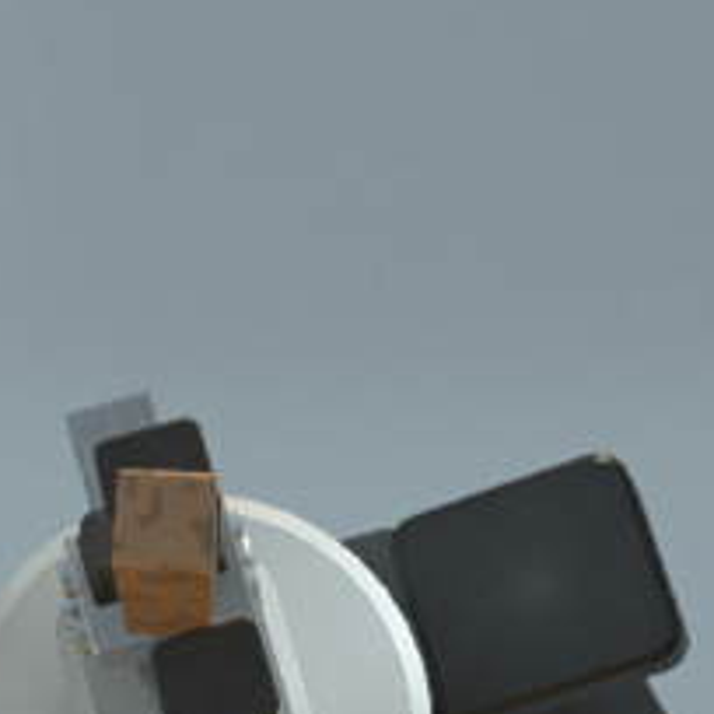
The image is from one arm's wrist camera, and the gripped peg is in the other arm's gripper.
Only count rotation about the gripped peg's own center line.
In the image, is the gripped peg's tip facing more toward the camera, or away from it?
toward

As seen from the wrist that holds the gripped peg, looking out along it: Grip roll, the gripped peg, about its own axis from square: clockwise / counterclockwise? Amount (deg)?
19° counterclockwise

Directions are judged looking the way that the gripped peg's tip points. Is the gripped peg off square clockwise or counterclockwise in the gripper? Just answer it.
counterclockwise
